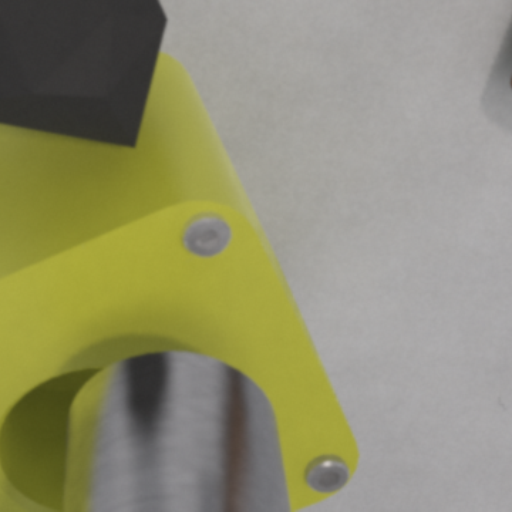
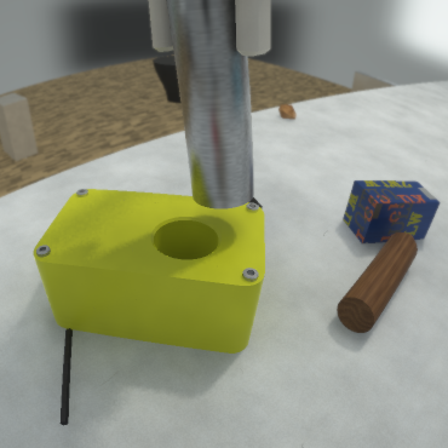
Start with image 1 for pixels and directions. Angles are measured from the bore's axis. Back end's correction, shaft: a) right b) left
a

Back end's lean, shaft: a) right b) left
b

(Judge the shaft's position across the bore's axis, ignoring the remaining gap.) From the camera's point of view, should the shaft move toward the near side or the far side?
Toward the far side.

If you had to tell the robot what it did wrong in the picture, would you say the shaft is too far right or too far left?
I'd say it's too far right.

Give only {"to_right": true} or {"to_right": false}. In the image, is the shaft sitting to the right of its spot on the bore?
{"to_right": true}
